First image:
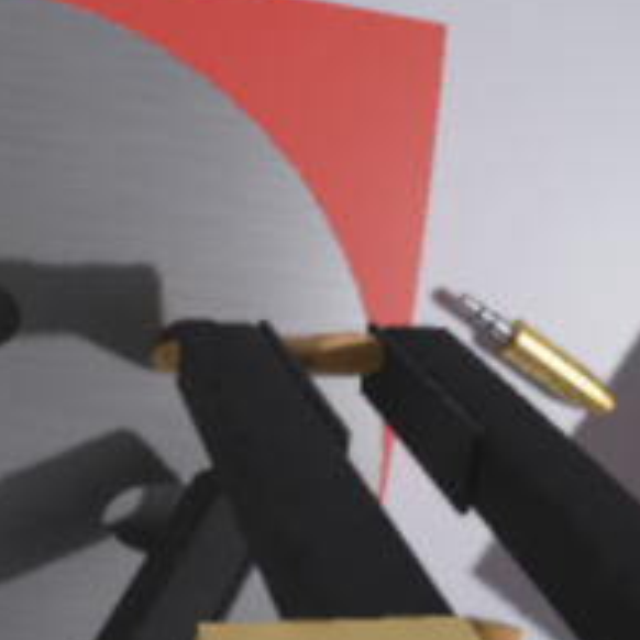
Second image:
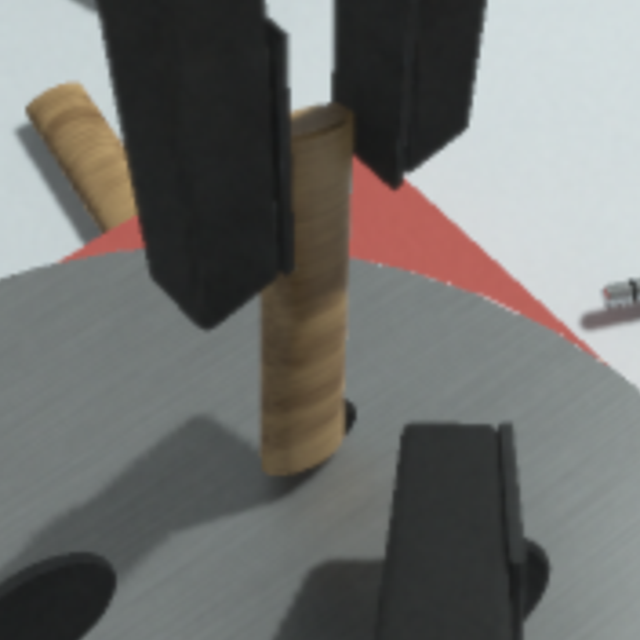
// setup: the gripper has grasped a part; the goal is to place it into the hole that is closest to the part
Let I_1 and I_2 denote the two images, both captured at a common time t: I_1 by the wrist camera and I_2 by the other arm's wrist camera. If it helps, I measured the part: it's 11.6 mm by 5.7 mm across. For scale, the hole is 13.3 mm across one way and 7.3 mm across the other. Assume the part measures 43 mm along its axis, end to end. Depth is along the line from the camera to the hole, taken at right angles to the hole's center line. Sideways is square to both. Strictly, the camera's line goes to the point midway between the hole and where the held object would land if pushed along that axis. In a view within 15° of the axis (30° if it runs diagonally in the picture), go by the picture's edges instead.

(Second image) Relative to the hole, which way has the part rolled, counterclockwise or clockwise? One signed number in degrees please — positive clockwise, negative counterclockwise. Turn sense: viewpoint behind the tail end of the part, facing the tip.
-5
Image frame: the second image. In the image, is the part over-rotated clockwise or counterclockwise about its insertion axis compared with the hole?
counterclockwise
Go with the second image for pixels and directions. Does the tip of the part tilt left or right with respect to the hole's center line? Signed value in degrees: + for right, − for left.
-8
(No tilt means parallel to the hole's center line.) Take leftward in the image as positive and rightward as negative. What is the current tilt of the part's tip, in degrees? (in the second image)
8°
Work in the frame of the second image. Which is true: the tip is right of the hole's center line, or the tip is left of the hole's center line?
Left
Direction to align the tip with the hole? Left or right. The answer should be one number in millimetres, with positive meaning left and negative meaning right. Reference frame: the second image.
-1.1
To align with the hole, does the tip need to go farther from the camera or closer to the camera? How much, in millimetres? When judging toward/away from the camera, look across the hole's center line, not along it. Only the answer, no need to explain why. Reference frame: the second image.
Farther, 3.9 mm
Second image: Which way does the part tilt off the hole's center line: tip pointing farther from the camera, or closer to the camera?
Closer
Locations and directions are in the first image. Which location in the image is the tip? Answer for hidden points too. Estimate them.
(183, 359)
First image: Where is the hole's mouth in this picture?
(200, 341)
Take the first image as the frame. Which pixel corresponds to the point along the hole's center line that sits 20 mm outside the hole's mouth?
(235, 359)
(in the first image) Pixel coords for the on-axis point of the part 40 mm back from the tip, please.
(337, 355)
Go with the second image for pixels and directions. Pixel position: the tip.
(302, 454)
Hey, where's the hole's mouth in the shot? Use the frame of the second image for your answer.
(308, 433)
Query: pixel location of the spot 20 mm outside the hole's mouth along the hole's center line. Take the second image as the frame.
(291, 330)
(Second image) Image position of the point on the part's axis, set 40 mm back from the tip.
(307, 147)
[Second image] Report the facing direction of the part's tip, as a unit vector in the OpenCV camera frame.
[-0.07, 0.79, 0.60]
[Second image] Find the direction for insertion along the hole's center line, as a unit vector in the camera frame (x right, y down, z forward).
[0.01, 0.58, 0.82]
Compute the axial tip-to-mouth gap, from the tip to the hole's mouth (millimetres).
1.6 mm
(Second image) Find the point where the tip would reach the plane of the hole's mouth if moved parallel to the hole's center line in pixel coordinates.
(303, 461)
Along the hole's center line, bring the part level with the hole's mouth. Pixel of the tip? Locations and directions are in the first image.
(180, 357)
